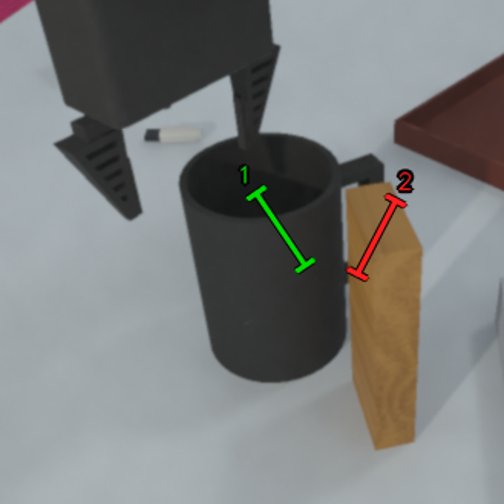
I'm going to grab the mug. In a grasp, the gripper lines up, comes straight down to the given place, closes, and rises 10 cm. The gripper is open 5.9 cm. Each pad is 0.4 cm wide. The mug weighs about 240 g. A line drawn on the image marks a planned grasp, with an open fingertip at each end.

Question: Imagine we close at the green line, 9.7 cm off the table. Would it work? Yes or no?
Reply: Yes
